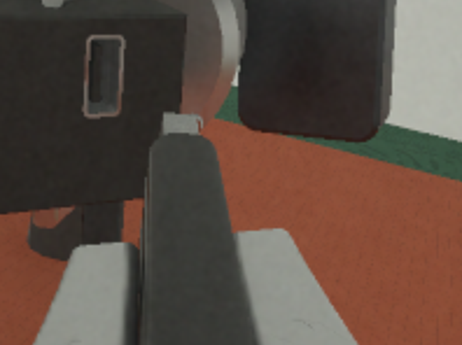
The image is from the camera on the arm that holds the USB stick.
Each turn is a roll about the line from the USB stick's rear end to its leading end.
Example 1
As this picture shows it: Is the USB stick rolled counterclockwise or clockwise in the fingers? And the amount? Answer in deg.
clockwise, 10°
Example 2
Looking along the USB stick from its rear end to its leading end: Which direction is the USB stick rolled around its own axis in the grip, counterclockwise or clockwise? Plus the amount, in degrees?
clockwise, 10°
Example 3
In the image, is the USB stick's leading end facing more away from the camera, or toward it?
away
